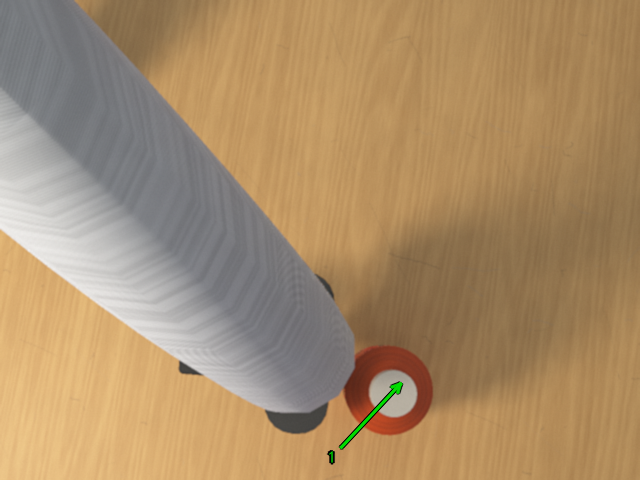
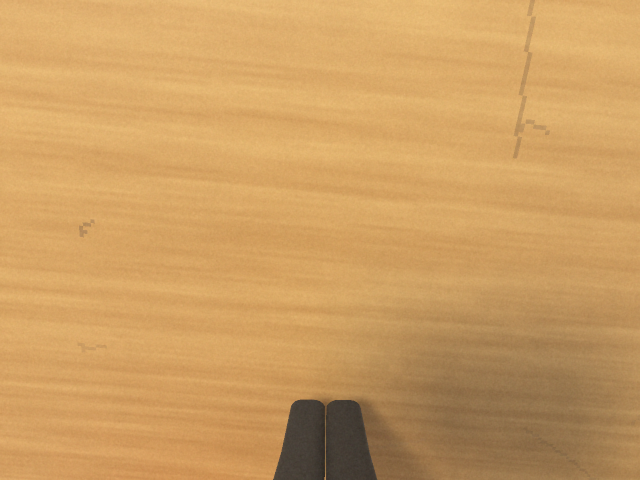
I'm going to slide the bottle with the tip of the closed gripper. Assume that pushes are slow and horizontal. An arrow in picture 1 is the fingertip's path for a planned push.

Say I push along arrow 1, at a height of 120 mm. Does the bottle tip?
Yes.
